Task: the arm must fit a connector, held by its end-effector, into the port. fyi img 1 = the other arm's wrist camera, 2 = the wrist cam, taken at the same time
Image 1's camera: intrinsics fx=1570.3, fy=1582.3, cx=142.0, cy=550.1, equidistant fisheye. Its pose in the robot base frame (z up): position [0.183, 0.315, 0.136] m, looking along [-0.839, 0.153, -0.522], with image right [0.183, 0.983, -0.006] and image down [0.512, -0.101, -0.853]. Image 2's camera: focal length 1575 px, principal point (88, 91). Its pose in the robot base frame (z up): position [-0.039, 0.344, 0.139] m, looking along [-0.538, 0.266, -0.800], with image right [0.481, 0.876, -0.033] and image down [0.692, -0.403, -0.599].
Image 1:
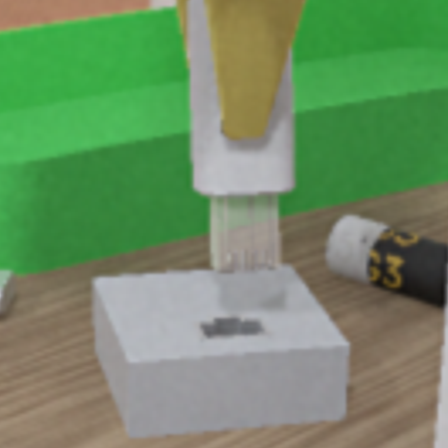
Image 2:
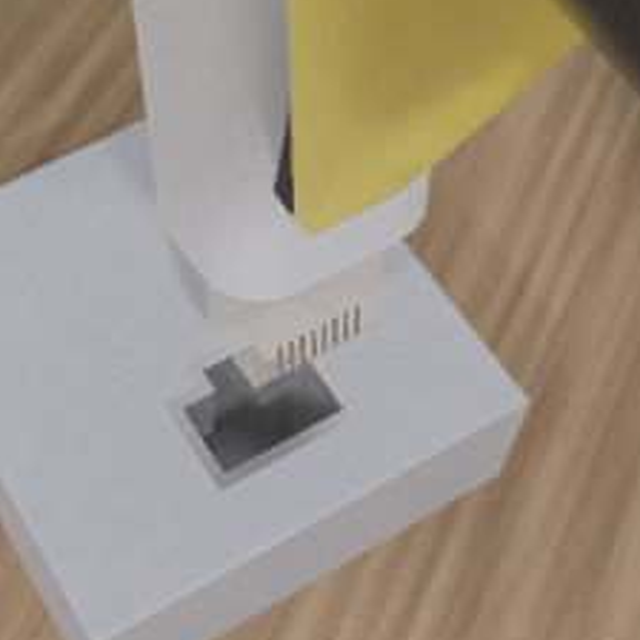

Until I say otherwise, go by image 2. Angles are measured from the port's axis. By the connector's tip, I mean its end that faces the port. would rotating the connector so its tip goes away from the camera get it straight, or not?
yes
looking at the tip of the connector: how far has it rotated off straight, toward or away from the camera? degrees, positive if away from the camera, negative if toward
-7°
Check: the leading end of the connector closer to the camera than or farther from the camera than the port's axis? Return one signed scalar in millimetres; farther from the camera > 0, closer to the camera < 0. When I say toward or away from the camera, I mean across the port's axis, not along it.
1.5
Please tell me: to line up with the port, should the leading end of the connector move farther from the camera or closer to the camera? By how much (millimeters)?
1.5 mm closer
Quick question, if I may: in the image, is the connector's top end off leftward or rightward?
It is off 6° leftward.
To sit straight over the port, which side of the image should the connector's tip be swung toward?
Left
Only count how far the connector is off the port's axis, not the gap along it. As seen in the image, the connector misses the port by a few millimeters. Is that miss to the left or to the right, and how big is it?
To the right, 1.7 mm
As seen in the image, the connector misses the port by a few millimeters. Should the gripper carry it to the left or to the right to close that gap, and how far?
To the left, 1.7 mm
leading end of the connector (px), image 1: (245, 268)
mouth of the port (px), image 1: (232, 329)
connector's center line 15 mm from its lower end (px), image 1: (243, 189)
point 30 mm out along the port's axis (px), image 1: (235, 179)
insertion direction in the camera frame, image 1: [0.01, 0.85, 0.52]
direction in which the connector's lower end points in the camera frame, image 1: [0.04, 0.92, 0.39]
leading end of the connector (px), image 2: (295, 327)
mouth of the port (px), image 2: (262, 408)
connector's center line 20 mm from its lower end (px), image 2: (290, 158)
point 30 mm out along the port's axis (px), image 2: (287, 220)
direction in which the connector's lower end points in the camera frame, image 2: [0.11, 0.70, 0.71]
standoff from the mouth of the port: 12.3 mm
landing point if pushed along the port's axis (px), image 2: (284, 396)
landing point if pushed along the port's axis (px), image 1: (244, 328)
